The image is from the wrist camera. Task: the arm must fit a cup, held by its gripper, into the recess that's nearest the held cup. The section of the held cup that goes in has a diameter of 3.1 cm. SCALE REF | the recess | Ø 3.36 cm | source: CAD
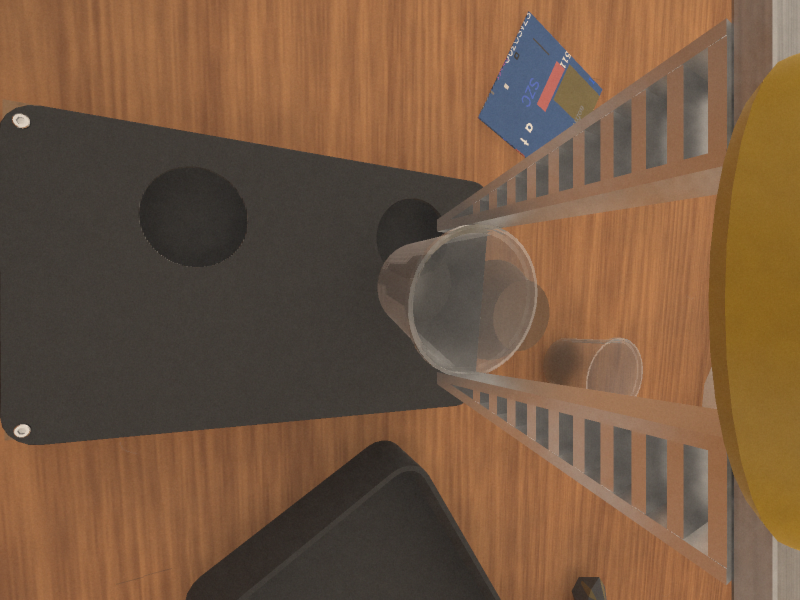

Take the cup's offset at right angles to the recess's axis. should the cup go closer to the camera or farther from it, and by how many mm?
farther from the camera, 9.0 mm
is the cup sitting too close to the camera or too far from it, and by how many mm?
too close to the camera, 9.0 mm
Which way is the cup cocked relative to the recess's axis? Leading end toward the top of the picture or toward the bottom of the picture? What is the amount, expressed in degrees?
up, 3°
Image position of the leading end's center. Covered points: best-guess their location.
x=415, y=285
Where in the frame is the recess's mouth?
x=413, y=238
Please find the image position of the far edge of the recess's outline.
x=447, y=241
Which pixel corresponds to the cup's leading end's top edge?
x=419, y=243
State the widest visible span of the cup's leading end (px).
83 px
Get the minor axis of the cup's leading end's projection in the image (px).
73 px
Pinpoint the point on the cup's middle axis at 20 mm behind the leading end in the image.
x=443, y=292
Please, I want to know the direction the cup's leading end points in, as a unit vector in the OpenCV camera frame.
[-0.44, -0.16, 0.88]
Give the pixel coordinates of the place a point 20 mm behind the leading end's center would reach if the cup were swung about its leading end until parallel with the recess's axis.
x=443, y=289
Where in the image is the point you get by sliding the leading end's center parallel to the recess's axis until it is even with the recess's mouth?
x=392, y=281
